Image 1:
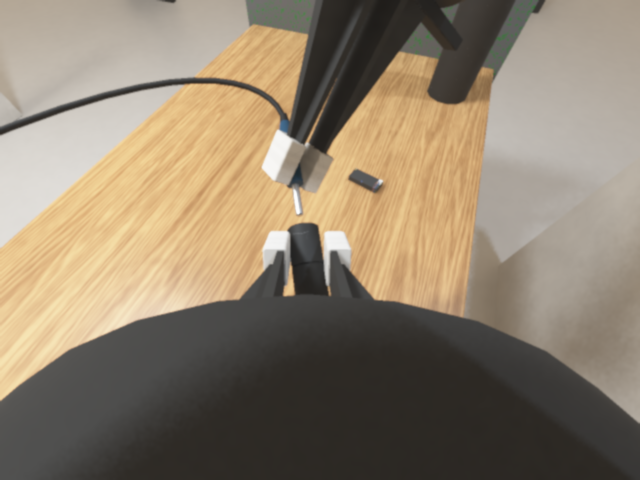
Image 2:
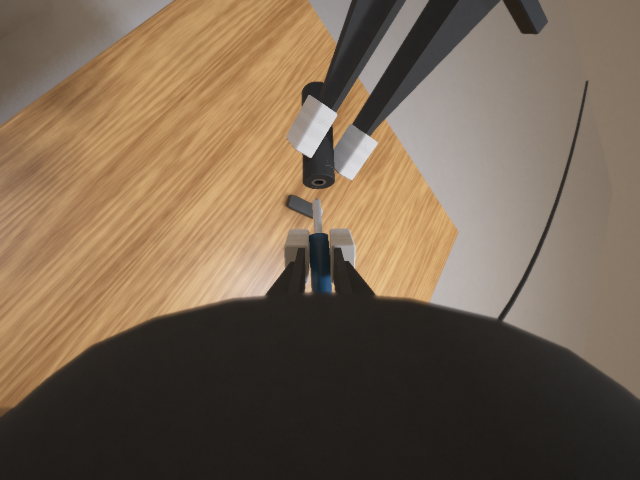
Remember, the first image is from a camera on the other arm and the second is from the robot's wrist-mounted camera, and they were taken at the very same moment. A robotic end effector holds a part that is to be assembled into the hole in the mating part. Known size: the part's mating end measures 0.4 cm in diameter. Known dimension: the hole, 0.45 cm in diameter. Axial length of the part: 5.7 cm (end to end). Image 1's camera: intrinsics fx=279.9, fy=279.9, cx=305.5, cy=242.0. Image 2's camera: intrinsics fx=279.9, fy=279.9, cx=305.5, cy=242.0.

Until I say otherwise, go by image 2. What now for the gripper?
Move the part 1.4 mm to the right and 2.3 mm nearer to the camera. Then push it straight in.
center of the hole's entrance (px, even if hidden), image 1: (302, 228)
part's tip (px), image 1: (300, 215)
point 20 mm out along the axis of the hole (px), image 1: (297, 192)
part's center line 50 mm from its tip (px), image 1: (286, 134)
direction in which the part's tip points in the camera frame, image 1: [0.16, 0.94, -0.29]
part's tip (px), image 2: (316, 199)
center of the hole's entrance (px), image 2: (318, 182)
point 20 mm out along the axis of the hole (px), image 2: (319, 221)
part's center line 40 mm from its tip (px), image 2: (321, 283)
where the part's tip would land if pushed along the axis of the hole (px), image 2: (316, 184)
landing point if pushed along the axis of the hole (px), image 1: (302, 230)
